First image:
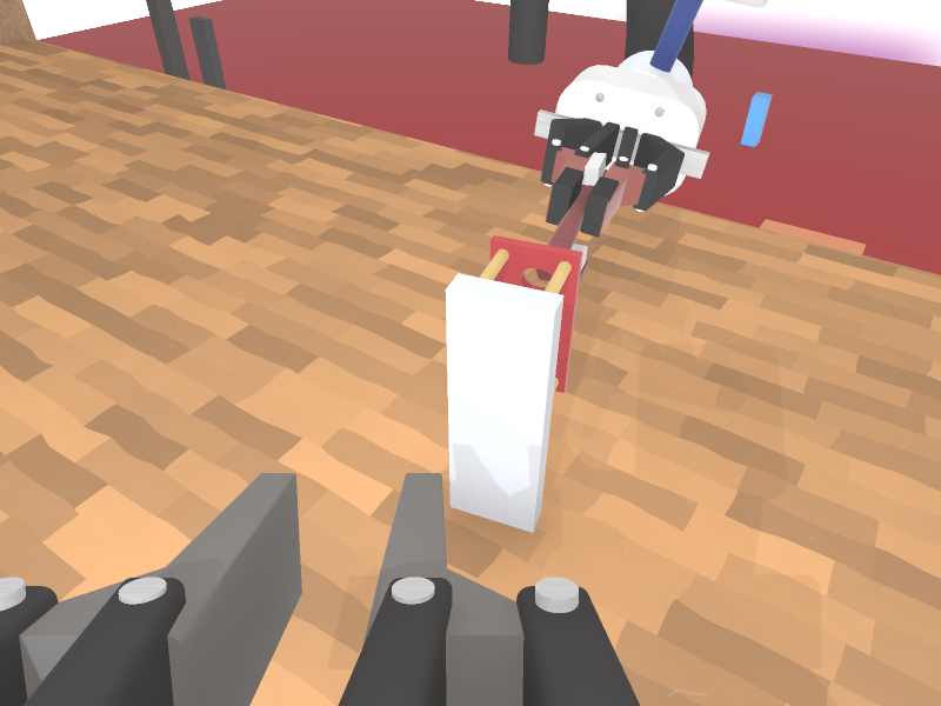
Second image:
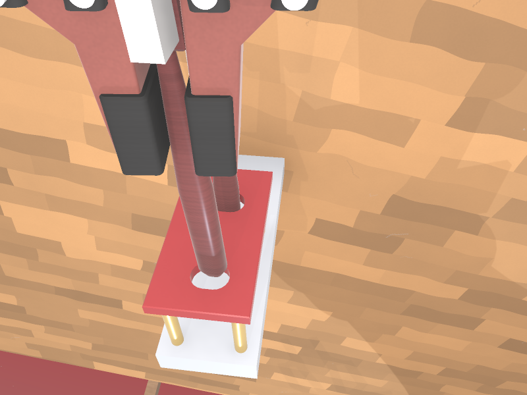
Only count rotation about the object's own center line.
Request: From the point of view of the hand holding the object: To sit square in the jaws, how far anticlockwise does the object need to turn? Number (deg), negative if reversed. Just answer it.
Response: +9

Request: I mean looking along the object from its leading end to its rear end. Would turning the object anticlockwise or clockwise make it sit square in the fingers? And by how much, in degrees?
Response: 9° clockwise

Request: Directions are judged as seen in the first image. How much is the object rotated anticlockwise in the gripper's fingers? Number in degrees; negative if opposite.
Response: +9

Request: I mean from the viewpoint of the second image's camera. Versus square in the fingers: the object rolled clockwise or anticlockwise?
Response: Clockwise
